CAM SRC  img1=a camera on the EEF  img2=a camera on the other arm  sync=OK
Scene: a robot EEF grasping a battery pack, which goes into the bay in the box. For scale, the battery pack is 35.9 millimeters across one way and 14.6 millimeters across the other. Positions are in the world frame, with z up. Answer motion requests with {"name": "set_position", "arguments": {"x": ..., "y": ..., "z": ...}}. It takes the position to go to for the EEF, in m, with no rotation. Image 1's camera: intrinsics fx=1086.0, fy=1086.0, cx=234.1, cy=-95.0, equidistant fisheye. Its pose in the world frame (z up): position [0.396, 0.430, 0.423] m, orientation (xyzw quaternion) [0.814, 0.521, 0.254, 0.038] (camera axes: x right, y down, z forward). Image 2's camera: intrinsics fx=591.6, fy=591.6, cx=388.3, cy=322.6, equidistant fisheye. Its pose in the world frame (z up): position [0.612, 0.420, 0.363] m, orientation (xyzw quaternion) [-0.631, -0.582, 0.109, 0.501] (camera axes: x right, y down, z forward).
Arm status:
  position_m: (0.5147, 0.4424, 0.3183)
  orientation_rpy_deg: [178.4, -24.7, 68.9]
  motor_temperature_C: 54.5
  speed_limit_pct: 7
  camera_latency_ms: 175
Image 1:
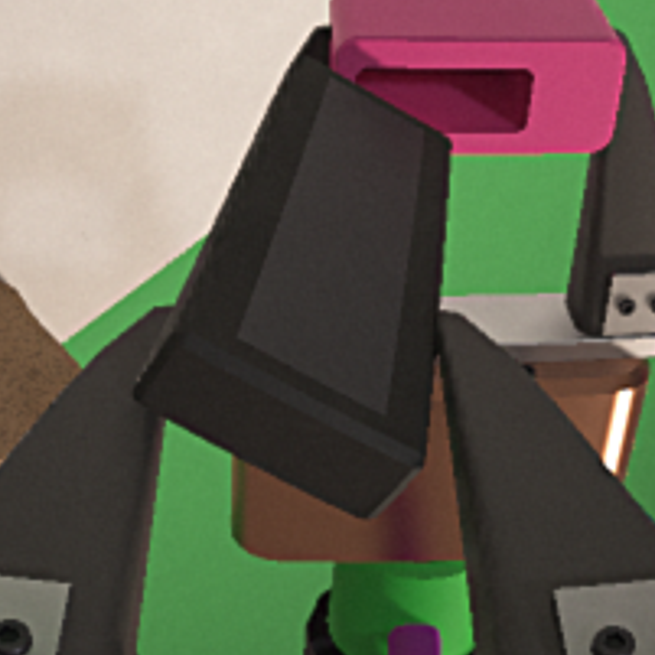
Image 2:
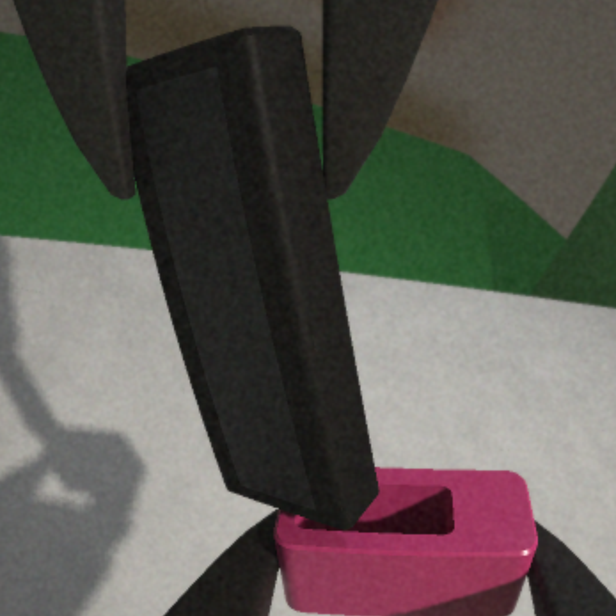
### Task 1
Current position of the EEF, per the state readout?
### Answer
(0.5147, 0.4424, 0.3183)
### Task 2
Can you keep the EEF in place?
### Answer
{"name": "set_position", "arguments": {"x": 0.5147, "y": 0.4424, "z": 0.3183}}
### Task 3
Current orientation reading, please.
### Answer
[178.4, -24.7, 68.9]
